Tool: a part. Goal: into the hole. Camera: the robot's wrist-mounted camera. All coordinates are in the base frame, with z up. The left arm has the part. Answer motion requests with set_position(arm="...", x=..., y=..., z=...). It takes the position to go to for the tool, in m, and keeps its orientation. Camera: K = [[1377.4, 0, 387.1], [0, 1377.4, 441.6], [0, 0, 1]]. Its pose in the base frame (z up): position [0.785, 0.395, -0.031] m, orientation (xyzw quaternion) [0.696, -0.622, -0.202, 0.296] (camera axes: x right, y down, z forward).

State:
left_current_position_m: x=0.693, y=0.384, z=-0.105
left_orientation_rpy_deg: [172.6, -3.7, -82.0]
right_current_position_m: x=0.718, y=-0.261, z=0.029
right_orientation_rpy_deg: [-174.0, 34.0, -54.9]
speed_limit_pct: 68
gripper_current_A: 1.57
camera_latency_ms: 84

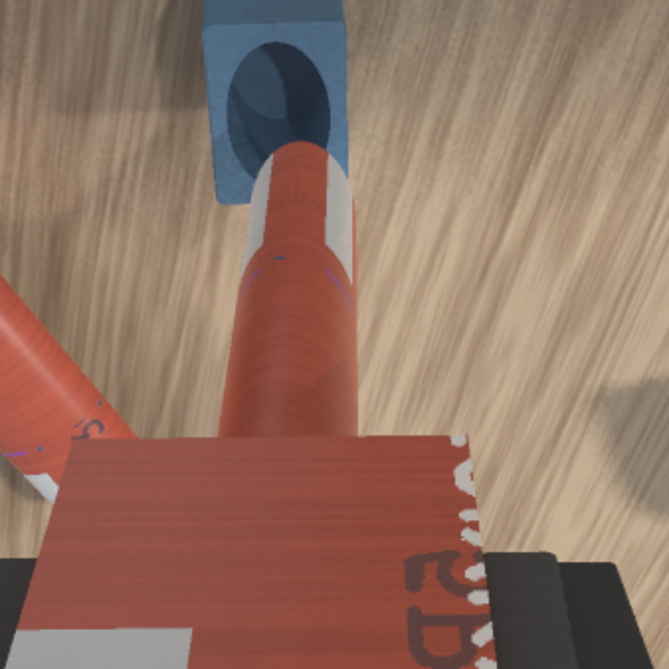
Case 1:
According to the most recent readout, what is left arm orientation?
[172.6, -3.7, -82.0]
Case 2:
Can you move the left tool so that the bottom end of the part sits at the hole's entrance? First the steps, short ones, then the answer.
Now at x=0.693, y=0.384, z=-0.105
Move by x=0.000, y=0.003, z=-0.028
x: 0.693 + 0.000 = 0.693
y: 0.384 + 0.003 = 0.387
z: -0.105 - 0.028 = -0.133
=> set_position(arm="left", x=0.693, y=0.387, z=-0.133)
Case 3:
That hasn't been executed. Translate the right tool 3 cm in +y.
set_position(arm="right", x=0.718, y=-0.231, z=0.029)
